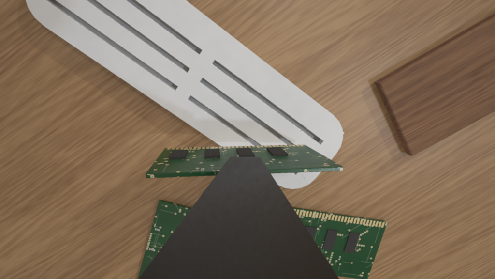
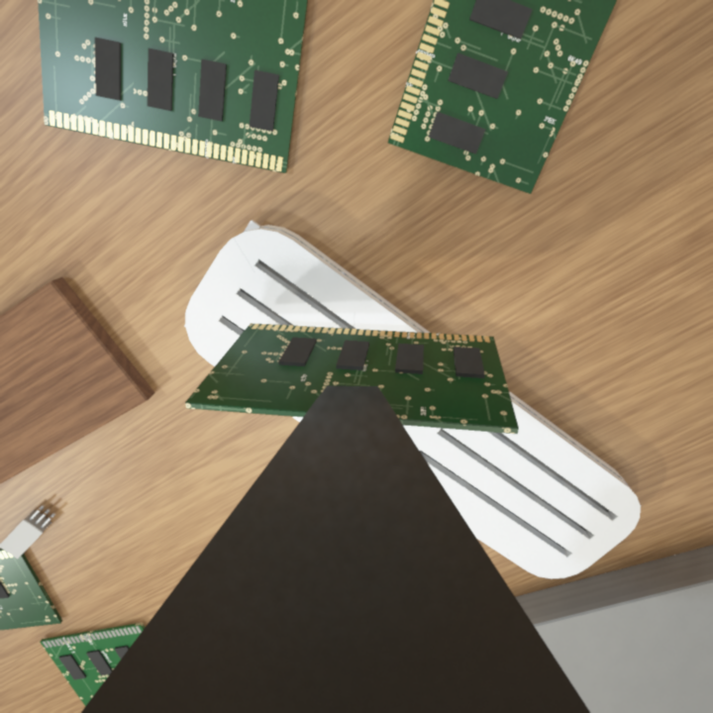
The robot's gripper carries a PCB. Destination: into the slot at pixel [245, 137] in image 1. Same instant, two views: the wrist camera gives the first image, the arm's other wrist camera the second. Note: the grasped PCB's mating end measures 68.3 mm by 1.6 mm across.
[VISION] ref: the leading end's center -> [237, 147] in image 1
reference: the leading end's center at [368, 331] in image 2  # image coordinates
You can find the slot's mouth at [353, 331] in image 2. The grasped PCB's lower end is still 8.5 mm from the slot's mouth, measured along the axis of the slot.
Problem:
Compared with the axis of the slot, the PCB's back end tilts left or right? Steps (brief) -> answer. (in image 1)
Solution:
Leading end at [237, 147]
10 mm back along its center line: [239, 152]
If it were straight, that would be at [237, 154]
The difference has a component of 2.0 px right
At about 2.2 px/mm, that's 2.0 / 2.2 = 0.9 mm
Its back end leans asin(0.9 / 10) = 5° that way, so its leading end points left
Final answer: Right

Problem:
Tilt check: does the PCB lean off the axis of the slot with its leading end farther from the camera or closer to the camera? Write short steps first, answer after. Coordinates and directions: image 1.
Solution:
If it were straight, the PCB would be seen about 17° from end-on
It's seen about 13° from end-on
Its back end leans 17 - 13 = 4° closer to the camera, so its leading end points farther from the camera
Final answer: Farther

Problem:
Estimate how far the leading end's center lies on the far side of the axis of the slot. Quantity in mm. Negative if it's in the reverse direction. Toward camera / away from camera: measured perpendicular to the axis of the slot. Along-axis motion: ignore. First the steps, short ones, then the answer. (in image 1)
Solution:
Image 1: leading end at [237, 147], slot at [245, 137]
Image 2: leading end at [368, 331], slot at [353, 331]
Let g be the gap along the axis, d the offset away from image 1's camera, and s the offset to the right in image 1
s ≈ -4.8 mm
In image 1 it looks 4.5 mm out along the axis: 0.26 g + 0.96 d + 0.06 s = 4.5
In image 2 it looks -0.7 mm out along the axis: 0.33 g - 0.91 d + 0.24 s = -0.7
Solving: g = 8.7 mm, d = 2.6 mm
Final answer: 2.6

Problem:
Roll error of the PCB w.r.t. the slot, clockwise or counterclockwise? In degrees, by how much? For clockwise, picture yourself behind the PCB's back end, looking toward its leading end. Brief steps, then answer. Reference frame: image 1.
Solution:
Across its leading end, its midline runs from [168, 149] to [301, 146]
Matched to the slot, that would run from [179, 108] to [288, 183]
So it's rolled about 36° counterclockwise
Final answer: Counterclockwise, 36°
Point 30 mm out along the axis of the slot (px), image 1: [248, 155]
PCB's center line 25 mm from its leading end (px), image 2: [356, 375]
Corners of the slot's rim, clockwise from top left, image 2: [260, 260], [444, 391], [439, 397], [256, 266]
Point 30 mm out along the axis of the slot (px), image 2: [347, 372]
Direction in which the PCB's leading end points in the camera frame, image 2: [0.13, -0.46, 0.88]
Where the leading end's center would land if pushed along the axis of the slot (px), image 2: [369, 322]
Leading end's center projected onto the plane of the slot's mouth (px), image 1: [236, 142]

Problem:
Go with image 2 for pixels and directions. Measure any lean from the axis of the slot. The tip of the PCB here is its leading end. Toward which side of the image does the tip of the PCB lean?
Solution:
Right

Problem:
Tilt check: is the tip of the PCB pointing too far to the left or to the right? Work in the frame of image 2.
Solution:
right

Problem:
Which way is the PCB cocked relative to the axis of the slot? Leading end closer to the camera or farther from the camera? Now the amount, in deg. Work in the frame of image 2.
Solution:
Closer, 6°
